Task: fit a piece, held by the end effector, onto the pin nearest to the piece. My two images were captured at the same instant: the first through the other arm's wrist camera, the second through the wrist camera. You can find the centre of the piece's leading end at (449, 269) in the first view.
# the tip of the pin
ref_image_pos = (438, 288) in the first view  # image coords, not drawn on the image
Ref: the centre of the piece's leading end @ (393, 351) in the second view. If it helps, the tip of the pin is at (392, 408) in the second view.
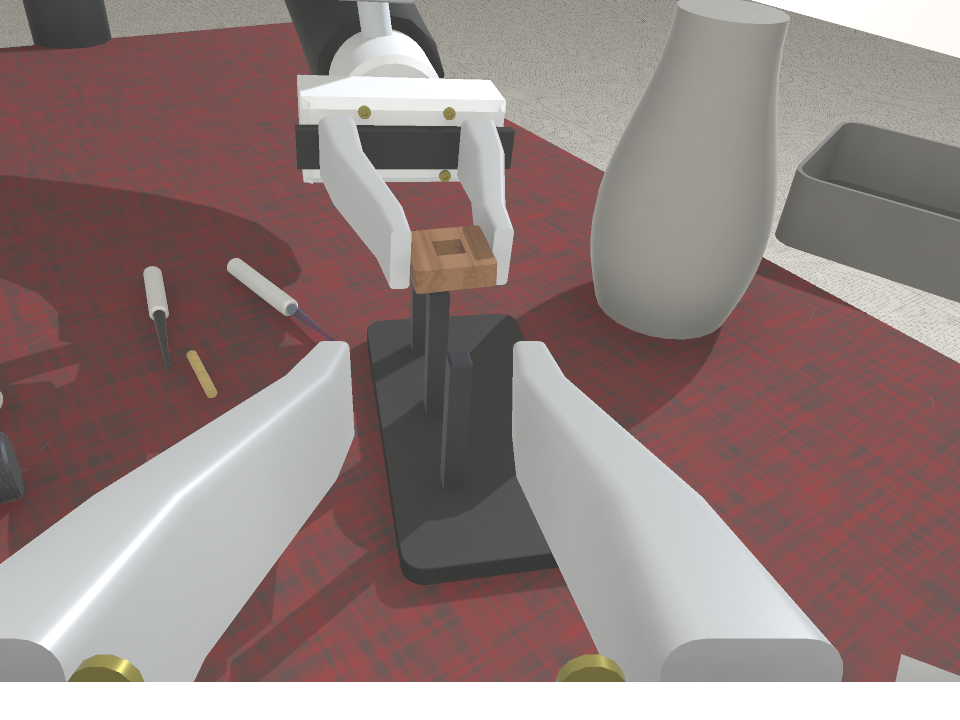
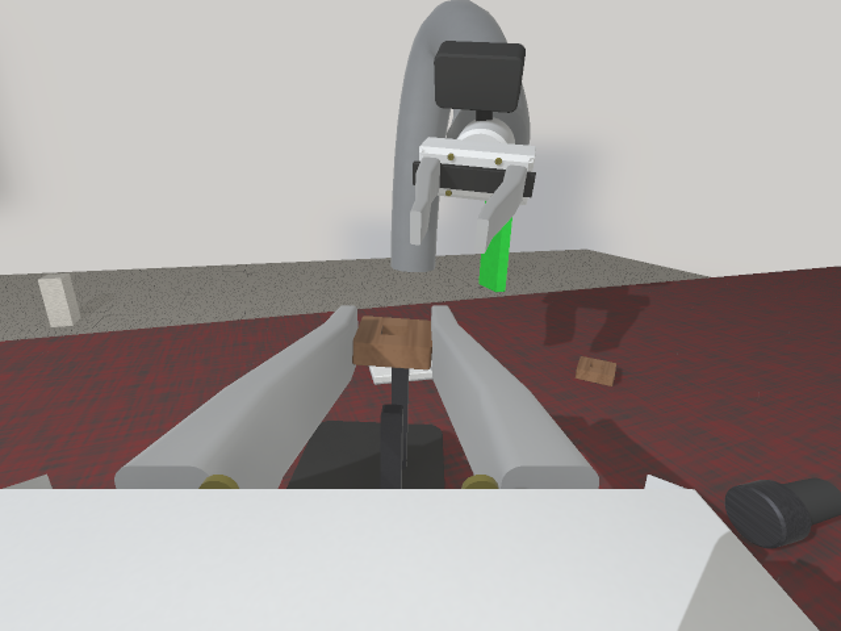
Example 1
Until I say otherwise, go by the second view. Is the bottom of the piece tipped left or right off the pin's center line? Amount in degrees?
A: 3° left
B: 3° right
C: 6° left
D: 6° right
A
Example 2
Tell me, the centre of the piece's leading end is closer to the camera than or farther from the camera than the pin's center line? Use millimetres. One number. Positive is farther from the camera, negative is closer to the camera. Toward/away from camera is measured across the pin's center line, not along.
+13.0
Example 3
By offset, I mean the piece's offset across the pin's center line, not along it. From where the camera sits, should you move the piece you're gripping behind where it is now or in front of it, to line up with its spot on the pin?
In front
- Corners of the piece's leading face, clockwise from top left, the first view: (403, 253), (478, 246), (497, 286), (416, 294)
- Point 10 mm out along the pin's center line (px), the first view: (439, 263)
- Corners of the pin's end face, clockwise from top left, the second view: (384, 404), (400, 404), (399, 413), (383, 412)
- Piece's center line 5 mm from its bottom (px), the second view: (394, 338)
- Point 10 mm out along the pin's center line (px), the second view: (392, 382)
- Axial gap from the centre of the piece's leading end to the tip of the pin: 15.0 mm
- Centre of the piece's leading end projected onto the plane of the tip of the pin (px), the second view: (393, 389)
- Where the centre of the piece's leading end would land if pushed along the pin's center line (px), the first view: (447, 308)
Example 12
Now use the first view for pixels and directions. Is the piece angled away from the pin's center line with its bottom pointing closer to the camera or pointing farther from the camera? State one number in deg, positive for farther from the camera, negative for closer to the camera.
0
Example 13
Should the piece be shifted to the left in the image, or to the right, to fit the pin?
It should be shifted to the left.
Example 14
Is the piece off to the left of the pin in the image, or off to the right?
It's off to the right.
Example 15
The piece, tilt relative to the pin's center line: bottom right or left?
Right
